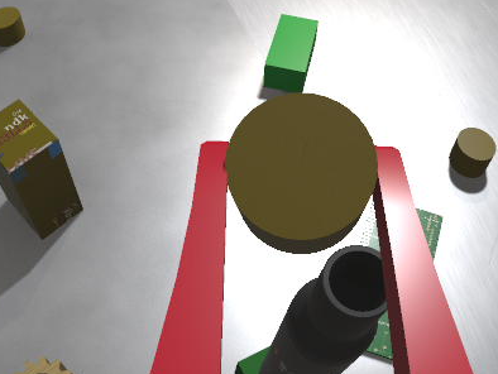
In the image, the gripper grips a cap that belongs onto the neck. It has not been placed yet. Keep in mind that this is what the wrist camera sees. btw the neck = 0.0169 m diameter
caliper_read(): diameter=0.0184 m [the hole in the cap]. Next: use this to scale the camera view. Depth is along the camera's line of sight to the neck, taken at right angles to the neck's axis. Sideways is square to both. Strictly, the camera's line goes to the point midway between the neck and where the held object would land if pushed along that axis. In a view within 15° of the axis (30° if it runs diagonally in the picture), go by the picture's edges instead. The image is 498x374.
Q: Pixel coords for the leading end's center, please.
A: (301, 189)
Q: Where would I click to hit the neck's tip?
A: (360, 280)
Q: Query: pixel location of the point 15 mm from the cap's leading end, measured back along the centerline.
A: (301, 165)
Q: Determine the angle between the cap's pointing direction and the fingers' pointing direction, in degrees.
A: 64°
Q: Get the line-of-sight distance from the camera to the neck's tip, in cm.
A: 12.8 cm
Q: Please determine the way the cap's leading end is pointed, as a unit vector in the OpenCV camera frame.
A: [0.11, 0.23, 0.97]
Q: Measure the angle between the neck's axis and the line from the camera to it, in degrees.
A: 25°
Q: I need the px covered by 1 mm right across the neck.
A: 4.7
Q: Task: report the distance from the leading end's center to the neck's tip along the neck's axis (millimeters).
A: 29.2 mm
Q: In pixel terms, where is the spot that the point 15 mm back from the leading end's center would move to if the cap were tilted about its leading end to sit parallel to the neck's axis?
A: (316, 139)
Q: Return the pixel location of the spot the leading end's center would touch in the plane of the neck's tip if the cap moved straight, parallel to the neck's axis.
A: (279, 257)
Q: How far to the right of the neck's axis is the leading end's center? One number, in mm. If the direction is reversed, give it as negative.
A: -17.6
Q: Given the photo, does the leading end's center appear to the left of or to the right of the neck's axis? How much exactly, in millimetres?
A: left, 17.6 mm
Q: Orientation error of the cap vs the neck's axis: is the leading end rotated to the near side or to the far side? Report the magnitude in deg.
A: far side, 18°
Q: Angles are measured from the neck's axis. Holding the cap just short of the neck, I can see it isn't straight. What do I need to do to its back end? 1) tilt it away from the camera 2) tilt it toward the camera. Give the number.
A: 1
